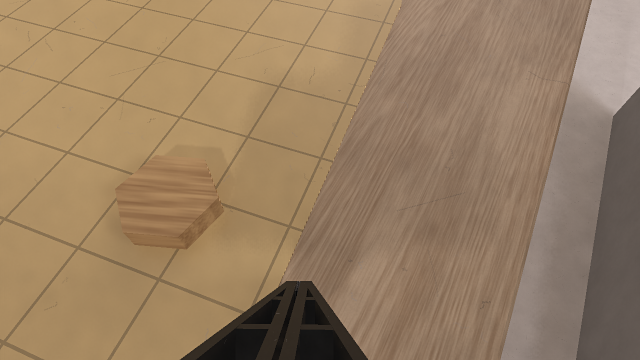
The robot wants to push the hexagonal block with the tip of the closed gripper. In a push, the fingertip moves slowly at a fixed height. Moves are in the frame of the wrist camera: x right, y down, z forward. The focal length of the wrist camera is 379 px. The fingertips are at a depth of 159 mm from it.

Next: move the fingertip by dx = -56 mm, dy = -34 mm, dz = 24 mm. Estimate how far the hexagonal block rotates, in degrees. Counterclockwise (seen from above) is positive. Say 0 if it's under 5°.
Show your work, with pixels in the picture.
The push goes from (299, 300) to (185, 213).
In the picture, it goes mostly left.
The center of mass is at (170, 200).
The push's line passes through the center of mass.
Pushing left, through the center of mass, slides it with almost no turn.
Answer: 0
